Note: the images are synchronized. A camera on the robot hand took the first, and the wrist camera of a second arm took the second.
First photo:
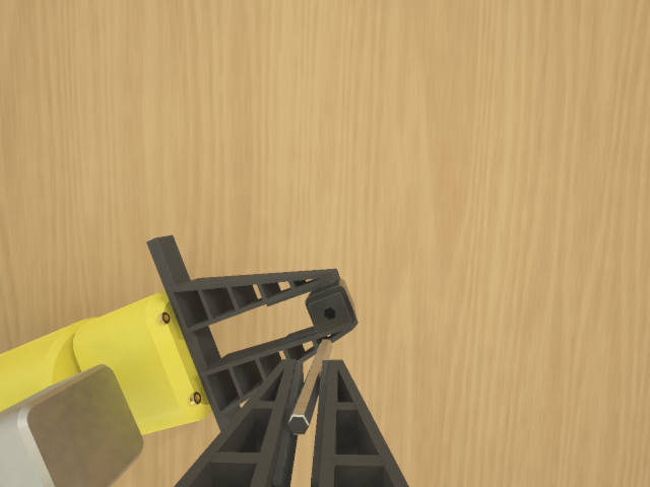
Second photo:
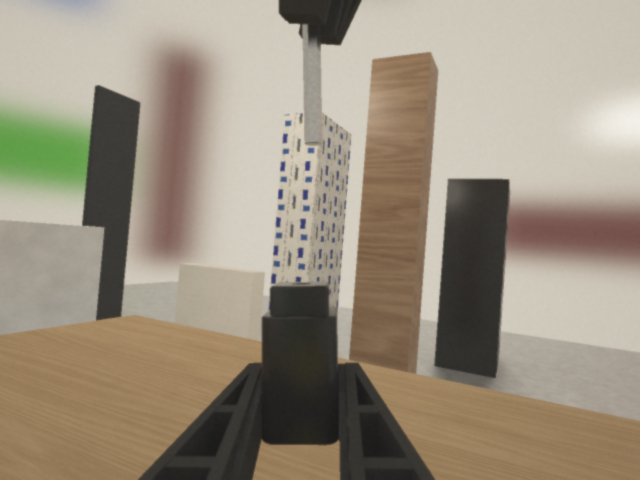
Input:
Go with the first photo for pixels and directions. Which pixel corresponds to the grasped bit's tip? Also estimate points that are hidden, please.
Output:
(326, 345)
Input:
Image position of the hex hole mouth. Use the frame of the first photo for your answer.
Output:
(329, 313)
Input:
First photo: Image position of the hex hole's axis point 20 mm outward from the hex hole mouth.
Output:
(326, 328)
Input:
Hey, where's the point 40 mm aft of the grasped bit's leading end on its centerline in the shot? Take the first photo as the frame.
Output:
(300, 418)
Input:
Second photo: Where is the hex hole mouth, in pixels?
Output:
(301, 283)
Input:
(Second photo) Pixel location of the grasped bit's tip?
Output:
(313, 144)
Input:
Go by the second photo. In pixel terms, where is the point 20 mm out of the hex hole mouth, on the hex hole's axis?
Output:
(300, 180)
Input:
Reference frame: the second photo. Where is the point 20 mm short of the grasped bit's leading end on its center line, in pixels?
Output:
(311, 40)
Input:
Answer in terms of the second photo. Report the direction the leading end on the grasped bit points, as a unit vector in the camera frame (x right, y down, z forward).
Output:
[0.02, 1.00, 0.01]
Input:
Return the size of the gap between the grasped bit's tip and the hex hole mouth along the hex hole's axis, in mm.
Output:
27 mm
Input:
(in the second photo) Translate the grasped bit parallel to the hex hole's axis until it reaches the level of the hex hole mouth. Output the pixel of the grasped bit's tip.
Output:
(314, 283)
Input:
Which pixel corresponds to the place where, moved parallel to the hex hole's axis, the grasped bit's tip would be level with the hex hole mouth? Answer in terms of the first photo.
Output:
(330, 322)
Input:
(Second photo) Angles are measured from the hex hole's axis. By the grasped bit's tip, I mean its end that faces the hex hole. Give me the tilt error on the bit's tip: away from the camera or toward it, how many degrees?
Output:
Away from the camera, 3.2°
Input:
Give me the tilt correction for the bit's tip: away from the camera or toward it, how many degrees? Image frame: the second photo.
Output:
Toward the camera, 3.2°
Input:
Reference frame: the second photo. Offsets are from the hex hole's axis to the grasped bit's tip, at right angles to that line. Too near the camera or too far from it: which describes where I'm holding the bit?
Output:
Too near the camera.
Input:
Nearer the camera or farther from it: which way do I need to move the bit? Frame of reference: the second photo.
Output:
Farther from it.
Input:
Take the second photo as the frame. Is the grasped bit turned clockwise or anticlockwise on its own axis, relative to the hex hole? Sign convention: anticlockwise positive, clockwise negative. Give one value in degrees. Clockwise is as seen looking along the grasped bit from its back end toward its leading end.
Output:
-21.4
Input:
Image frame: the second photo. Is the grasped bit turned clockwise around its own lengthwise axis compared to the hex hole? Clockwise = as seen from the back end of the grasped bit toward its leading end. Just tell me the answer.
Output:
yes
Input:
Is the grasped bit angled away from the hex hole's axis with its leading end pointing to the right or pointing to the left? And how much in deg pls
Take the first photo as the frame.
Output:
right, 3.1°
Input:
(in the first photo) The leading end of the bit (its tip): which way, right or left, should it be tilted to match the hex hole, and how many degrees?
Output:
Left, 3.1°
